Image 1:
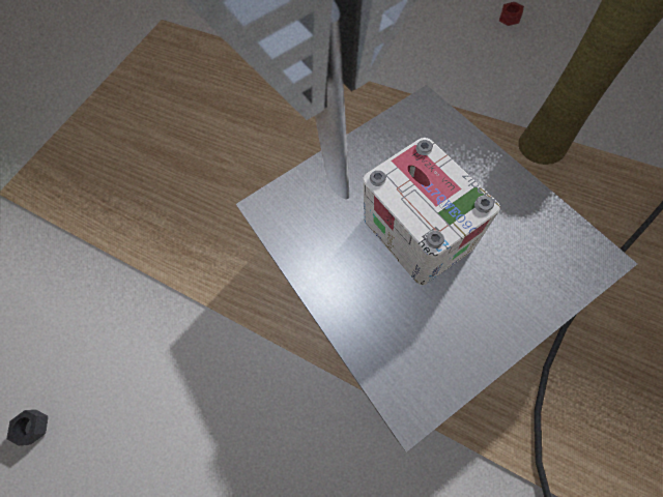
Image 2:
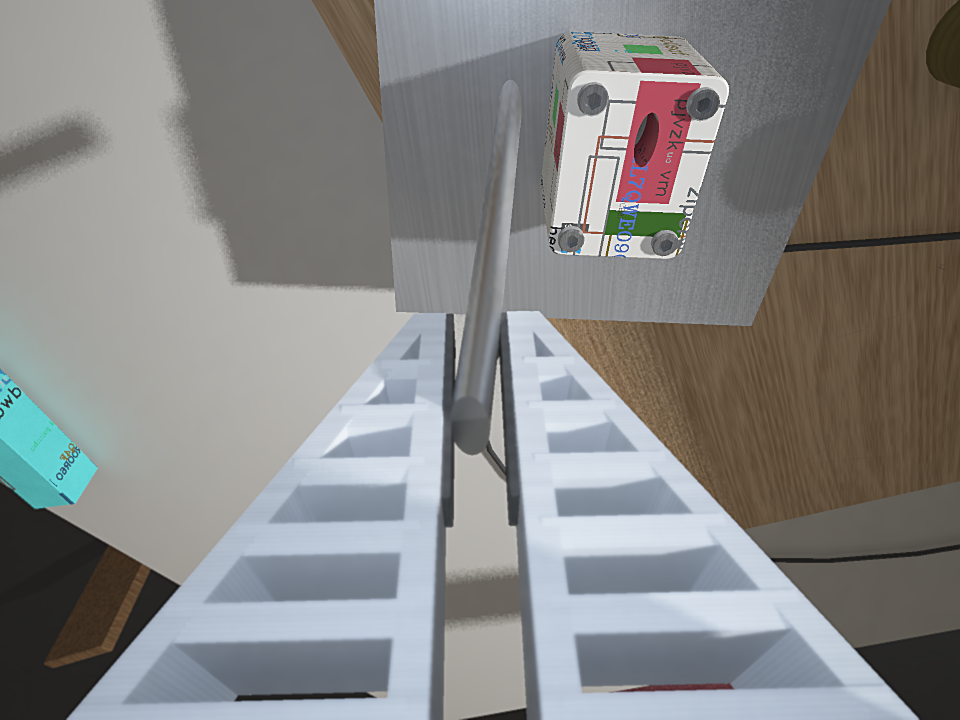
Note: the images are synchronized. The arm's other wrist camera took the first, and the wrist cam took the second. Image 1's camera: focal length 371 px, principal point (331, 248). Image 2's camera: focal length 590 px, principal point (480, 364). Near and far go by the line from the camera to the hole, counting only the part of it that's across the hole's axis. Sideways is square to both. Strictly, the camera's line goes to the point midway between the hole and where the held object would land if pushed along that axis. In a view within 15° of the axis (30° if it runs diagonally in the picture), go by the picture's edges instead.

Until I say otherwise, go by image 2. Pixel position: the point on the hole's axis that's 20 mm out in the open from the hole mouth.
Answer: (665, 177)
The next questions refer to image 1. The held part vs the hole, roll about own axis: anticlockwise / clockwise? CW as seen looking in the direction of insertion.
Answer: anticlockwise
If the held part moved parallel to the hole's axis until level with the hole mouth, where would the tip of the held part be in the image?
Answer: (340, 202)
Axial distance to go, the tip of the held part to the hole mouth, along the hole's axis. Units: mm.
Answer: 11.9 mm
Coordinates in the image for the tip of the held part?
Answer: (338, 186)
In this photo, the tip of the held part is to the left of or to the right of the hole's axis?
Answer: left
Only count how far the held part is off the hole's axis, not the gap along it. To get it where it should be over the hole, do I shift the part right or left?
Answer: right
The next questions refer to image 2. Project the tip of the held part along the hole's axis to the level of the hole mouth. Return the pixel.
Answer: (508, 92)
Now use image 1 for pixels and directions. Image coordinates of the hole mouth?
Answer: (418, 175)
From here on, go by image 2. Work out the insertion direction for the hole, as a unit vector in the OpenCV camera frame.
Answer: [0.02, -0.66, 0.75]
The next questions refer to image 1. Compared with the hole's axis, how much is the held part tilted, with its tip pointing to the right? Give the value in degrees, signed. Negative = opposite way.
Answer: -2
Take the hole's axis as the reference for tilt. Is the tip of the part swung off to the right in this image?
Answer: No.
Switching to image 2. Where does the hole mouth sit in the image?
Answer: (646, 140)
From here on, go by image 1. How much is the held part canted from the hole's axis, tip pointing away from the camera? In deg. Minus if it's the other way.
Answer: +9
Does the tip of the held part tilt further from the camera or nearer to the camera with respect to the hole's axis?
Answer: further
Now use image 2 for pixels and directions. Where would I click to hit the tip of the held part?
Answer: (509, 110)
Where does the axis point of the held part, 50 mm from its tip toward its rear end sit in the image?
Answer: (489, 270)
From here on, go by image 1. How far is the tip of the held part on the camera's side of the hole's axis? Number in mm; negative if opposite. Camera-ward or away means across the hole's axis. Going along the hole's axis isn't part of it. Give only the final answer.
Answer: +13.7
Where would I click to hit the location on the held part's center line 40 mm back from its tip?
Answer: (330, 126)
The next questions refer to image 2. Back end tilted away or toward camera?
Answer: away
